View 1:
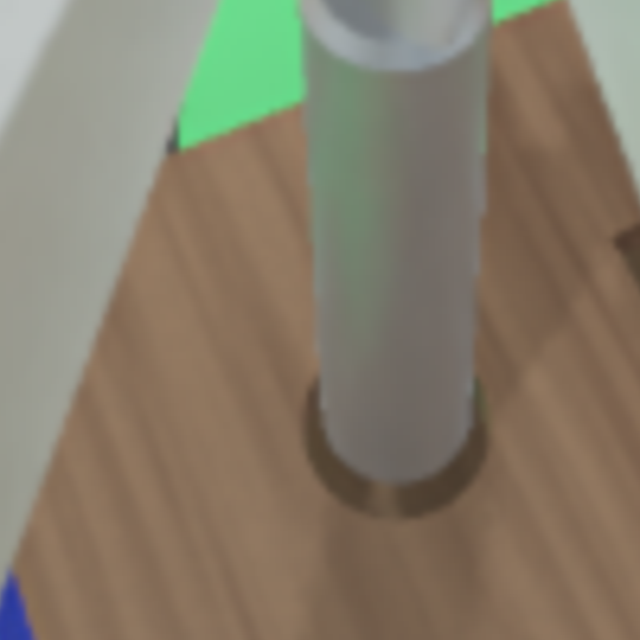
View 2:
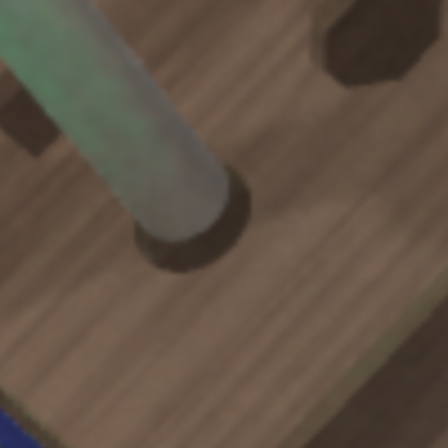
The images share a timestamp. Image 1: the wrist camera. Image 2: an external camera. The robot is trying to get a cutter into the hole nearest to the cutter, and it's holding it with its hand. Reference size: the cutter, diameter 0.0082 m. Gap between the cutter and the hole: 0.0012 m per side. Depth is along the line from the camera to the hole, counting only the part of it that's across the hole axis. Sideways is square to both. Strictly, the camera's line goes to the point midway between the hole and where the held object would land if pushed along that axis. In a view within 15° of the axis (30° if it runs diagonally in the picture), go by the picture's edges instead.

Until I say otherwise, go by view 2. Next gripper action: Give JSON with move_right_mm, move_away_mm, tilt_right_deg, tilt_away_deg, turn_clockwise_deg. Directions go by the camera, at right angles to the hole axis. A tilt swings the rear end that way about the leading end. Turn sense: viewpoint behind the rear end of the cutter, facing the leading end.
{"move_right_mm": -0.4, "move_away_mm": 0.1, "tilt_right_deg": 0, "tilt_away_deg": 0, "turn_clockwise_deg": 0}
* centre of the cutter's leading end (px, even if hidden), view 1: (396, 413)
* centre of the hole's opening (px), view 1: (396, 422)
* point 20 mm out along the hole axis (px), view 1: (396, 247)
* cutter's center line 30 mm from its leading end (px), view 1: (395, 125)
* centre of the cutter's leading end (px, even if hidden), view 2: (186, 201)
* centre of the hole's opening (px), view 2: (192, 216)
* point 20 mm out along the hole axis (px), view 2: (93, 93)
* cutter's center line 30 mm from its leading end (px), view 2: (33, 12)
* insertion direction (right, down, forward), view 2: [0.37, 0.44, 0.82]
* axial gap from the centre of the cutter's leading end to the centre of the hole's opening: 2 mm
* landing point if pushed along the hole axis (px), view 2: (196, 214)
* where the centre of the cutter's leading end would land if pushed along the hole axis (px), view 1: (396, 429)
